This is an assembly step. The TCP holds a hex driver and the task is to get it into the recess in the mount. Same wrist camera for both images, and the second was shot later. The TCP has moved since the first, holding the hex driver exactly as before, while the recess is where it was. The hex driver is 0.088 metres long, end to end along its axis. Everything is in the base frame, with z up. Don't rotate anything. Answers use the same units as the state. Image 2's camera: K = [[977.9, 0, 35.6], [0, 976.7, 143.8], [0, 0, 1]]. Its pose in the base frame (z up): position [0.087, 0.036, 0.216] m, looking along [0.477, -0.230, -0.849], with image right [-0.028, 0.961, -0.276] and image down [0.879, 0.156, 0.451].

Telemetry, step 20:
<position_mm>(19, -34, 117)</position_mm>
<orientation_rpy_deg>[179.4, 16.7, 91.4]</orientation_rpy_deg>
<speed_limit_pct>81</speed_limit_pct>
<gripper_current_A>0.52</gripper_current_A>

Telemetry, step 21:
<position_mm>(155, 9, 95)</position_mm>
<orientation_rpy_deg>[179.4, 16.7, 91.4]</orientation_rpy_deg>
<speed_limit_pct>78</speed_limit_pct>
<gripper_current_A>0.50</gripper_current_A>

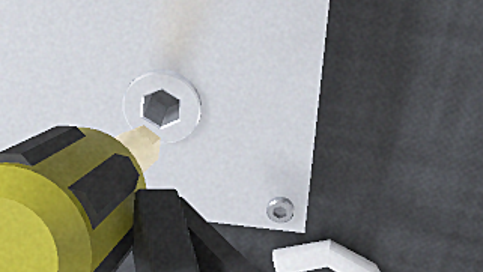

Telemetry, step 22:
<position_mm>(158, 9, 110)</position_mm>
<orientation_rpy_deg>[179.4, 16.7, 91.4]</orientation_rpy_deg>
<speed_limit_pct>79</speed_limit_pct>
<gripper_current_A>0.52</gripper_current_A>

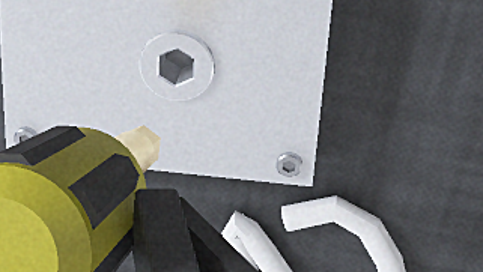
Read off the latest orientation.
[179.4, 16.7, 91.4]
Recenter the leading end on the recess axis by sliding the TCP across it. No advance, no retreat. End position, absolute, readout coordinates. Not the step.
(155, 10, 110)
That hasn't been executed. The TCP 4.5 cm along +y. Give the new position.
(158, 54, 110)
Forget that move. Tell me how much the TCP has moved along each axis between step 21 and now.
(3, 0, 15)
